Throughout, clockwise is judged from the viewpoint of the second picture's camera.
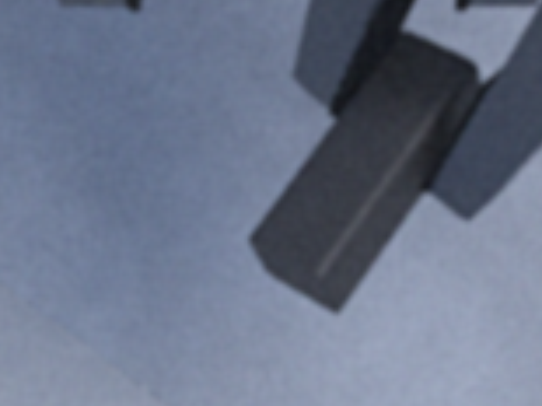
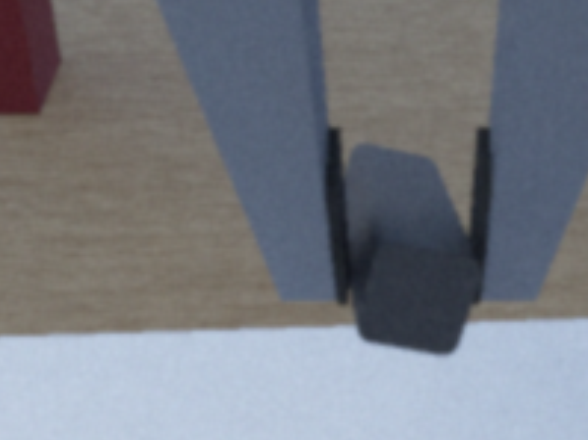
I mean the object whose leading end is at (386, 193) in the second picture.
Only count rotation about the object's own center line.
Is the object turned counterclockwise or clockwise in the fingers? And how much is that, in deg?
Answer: Clockwise, 15 deg
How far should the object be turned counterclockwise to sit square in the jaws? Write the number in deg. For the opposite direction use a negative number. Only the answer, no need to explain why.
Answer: 15
